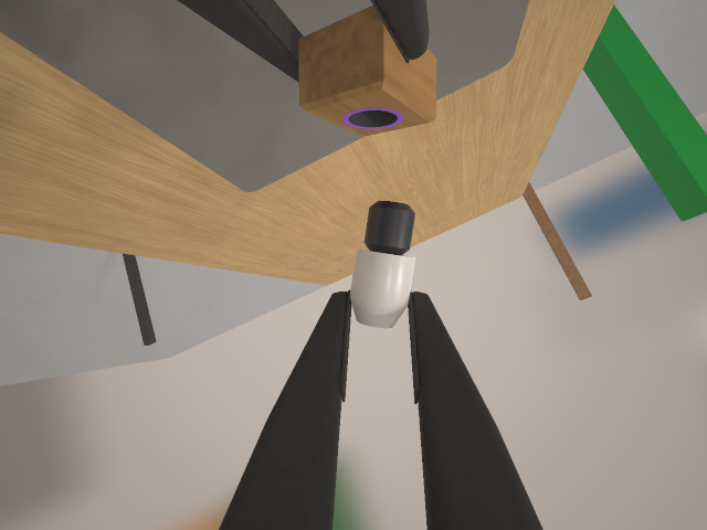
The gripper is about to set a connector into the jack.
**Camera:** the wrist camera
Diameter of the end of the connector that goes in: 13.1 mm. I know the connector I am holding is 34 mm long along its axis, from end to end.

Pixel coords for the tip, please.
[393, 203]

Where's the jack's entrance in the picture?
[372, 119]

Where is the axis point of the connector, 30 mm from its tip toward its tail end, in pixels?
[377, 308]

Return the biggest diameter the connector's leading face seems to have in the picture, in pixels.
33 px

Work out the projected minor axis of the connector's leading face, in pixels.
4 px

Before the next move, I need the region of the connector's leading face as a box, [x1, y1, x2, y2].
[377, 200, 409, 206]

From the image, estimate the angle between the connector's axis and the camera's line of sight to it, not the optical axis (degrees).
83°

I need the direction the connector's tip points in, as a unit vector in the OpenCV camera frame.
[0.14, -0.99, -0.06]

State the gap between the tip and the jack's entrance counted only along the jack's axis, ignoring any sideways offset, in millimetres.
23.9 mm

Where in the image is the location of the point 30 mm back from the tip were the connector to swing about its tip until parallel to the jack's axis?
[392, 309]

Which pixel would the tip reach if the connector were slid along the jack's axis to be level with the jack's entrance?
[393, 116]

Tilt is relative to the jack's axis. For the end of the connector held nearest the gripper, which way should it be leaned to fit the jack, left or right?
right

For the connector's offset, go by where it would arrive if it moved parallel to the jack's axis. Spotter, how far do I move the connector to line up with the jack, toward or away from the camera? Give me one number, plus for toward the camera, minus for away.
-1.6 mm
